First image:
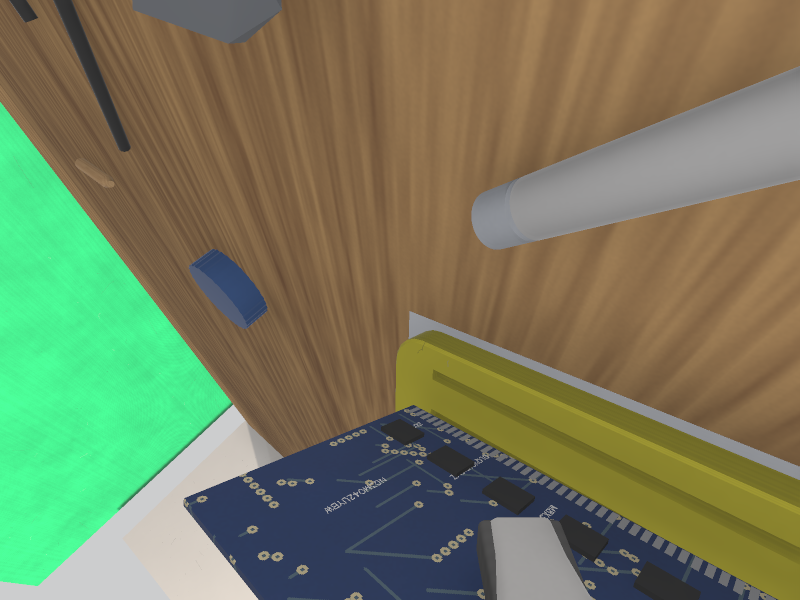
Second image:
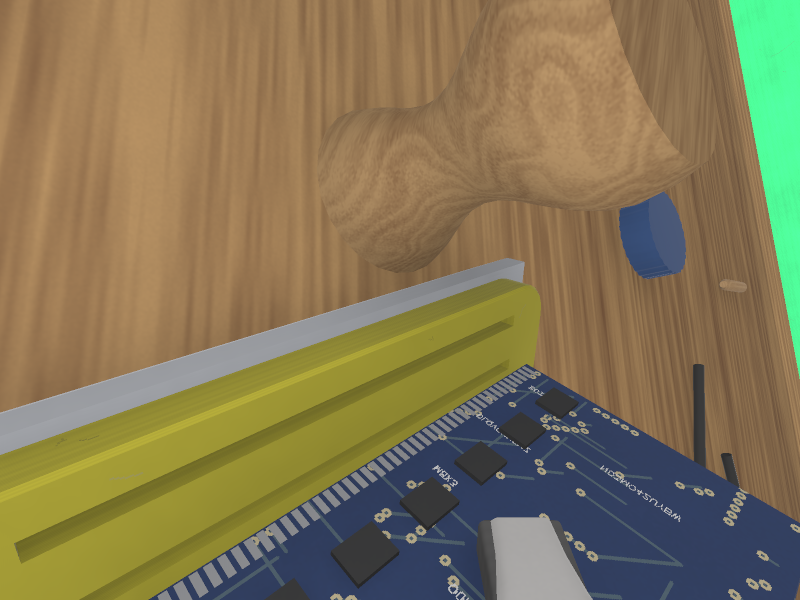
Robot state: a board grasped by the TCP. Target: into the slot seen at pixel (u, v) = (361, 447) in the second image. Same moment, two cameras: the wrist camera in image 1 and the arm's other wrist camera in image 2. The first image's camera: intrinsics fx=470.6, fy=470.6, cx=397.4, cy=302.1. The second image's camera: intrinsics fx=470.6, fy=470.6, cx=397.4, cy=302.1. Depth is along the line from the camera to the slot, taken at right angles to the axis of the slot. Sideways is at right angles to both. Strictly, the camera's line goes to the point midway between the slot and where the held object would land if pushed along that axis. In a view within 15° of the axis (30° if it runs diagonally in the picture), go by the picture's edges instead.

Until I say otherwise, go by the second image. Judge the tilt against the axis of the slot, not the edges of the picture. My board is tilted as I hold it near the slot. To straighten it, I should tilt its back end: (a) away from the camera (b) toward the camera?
b
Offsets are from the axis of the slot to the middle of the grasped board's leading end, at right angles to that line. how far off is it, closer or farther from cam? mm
farther, 5 mm
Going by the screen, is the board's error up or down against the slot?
The error is up on the screen.
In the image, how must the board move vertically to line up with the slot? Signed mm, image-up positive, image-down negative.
-2 mm
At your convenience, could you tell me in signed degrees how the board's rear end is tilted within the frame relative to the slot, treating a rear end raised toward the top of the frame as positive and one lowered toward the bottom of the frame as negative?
-6°
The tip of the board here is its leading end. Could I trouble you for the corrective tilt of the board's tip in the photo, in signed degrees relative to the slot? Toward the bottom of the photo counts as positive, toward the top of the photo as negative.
+6°
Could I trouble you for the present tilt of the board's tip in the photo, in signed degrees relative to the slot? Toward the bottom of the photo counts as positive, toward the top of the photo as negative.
-6°
